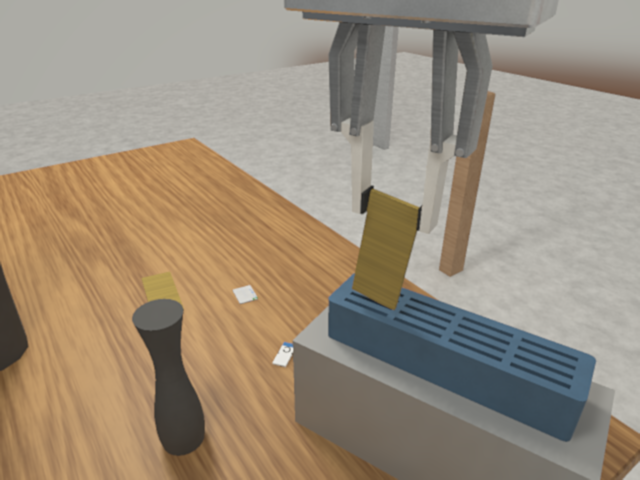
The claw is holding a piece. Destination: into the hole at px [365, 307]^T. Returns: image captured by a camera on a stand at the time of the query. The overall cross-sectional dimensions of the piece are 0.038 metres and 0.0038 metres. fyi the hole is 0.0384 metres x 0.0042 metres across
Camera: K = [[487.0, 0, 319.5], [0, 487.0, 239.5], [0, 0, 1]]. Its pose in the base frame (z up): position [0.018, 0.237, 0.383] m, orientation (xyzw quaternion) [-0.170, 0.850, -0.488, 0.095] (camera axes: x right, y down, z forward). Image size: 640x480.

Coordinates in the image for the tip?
(373, 298)
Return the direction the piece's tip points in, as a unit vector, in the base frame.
[0.13, -0.04, -0.99]
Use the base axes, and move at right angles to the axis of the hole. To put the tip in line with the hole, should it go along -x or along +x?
+x
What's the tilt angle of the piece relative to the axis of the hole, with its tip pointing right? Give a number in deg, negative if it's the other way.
-7
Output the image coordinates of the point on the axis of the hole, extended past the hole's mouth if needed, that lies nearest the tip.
(366, 296)
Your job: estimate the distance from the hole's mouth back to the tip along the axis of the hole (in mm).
10.4 mm
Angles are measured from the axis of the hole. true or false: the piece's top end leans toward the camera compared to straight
true
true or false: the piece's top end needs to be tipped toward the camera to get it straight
false
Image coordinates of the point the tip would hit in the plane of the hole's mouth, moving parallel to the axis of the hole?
(372, 309)
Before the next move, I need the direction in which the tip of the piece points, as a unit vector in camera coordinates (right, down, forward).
[-0.11, 0.81, 0.58]
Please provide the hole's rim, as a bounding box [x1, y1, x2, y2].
[343, 297, 388, 316]
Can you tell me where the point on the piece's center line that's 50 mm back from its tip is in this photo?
(385, 247)
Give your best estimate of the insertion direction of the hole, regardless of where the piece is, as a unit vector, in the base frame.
[0.00, 0.00, -1.00]
